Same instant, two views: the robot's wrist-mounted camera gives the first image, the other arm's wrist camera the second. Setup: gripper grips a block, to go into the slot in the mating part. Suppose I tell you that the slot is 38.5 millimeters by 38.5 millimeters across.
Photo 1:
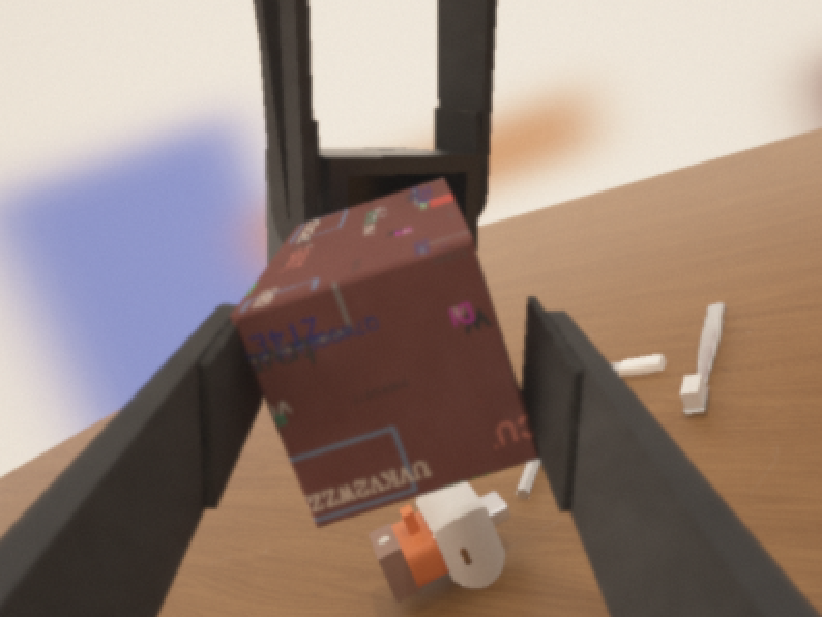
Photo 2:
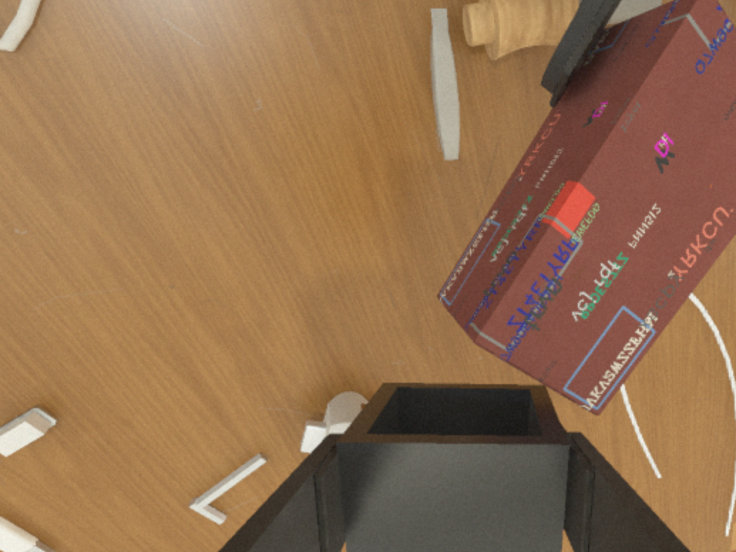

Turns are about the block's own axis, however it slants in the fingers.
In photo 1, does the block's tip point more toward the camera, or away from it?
away

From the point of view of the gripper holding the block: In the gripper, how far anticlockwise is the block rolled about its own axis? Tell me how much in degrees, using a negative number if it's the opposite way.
+20
